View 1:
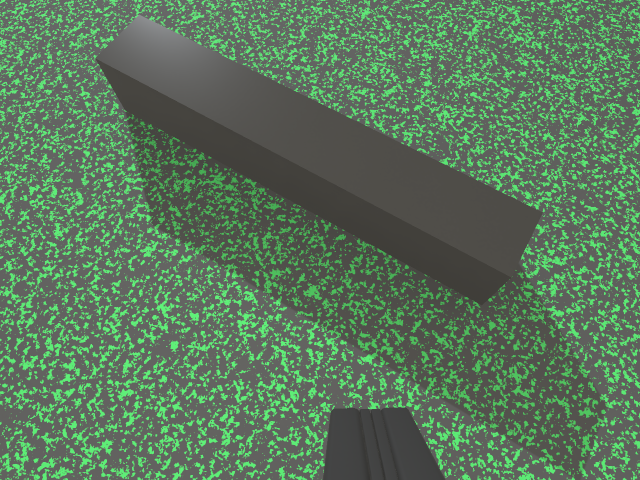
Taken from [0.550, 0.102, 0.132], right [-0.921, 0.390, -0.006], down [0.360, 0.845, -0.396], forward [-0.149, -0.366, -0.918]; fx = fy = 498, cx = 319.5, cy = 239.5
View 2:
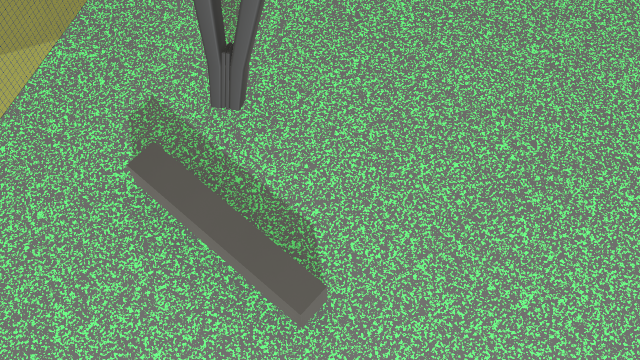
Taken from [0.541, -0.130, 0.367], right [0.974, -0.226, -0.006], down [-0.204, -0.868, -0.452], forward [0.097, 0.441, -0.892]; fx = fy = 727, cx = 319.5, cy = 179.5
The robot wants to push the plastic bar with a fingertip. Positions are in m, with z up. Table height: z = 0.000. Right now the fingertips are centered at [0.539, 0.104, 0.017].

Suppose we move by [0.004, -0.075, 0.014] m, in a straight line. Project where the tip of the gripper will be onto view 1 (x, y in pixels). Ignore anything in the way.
[226, 137]

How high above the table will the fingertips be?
0.031 m

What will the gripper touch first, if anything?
Nothing
